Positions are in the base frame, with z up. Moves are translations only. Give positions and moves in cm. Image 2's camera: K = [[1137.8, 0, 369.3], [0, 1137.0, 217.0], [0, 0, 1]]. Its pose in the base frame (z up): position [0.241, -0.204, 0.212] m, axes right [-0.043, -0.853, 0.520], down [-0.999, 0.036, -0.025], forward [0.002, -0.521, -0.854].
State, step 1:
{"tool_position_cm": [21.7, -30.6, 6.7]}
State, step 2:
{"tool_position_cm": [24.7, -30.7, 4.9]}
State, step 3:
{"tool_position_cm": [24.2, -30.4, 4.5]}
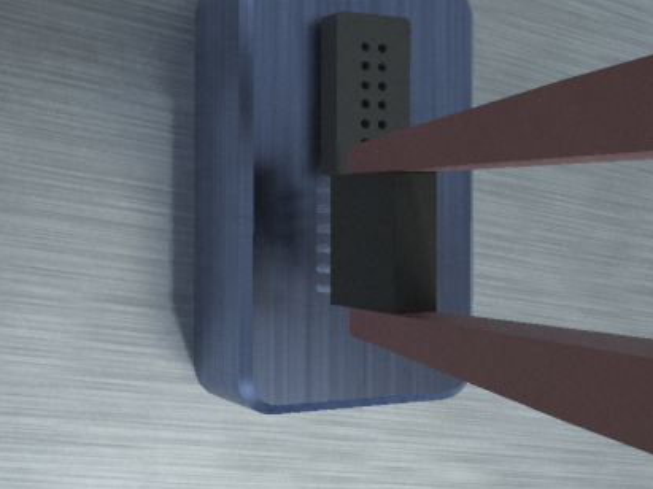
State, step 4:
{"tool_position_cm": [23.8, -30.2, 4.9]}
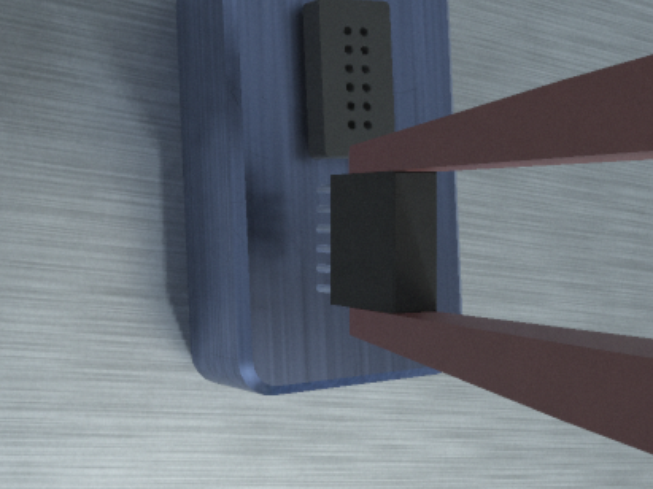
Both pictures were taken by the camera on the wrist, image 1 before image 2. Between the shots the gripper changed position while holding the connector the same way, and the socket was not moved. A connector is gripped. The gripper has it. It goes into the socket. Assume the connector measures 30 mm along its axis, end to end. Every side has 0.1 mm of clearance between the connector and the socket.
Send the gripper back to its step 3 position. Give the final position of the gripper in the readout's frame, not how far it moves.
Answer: [24.2, -30.4, 4.5]
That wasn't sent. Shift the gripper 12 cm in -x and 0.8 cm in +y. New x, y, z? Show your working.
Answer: Now at [23.8, -30.2, 4.9]
Move by [-12.0, 0.8, 0.0]
x: 23.8 - 12.0 = 11.8
y: -30.2 + 0.8 = -29.4
z: 4.9 + 0.0 = 4.9
Answer: [11.8, -29.4, 4.9]
